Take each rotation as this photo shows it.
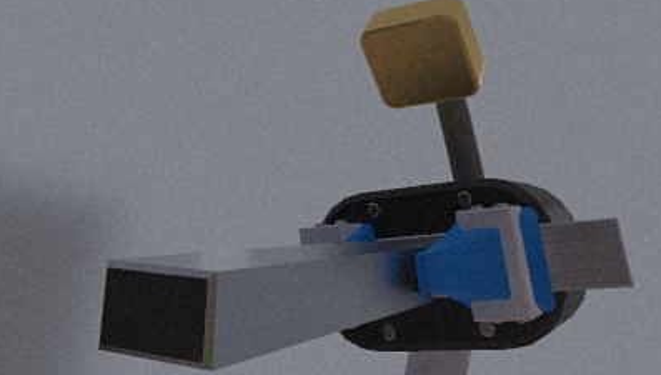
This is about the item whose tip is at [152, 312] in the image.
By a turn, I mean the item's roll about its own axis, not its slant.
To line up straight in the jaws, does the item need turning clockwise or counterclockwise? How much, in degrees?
counterclockwise, 8°
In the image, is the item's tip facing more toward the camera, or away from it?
toward
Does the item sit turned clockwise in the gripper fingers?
yes
